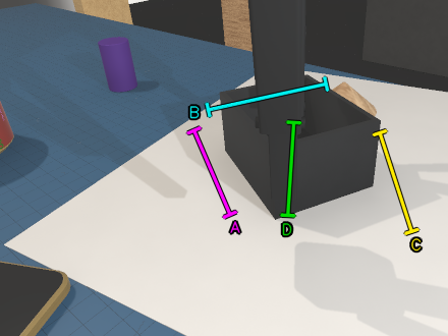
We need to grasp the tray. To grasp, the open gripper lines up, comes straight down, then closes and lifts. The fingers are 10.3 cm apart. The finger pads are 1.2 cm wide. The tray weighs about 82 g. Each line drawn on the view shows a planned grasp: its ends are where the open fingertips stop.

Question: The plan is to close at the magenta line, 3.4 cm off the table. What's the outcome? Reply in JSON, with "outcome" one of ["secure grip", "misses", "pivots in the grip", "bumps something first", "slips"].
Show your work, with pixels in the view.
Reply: Open fingertips: [194, 130] and [230, 214]
Way in: clear.
Between the pads: nothing. They close 2.1 cm to the side of it.
Answer: {"outcome": "misses"}
